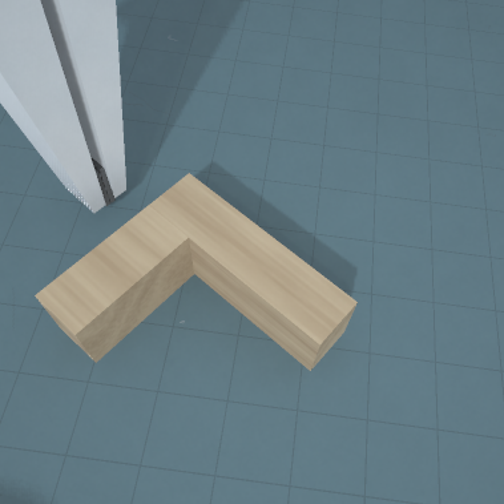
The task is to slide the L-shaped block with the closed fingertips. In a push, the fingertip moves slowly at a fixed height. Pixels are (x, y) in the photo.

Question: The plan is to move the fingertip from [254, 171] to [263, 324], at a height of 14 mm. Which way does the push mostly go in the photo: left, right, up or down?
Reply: down

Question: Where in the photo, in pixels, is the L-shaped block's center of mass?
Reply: [201, 275]

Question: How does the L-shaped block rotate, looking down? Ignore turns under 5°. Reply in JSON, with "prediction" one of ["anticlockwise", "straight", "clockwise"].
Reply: {"prediction": "clockwise"}
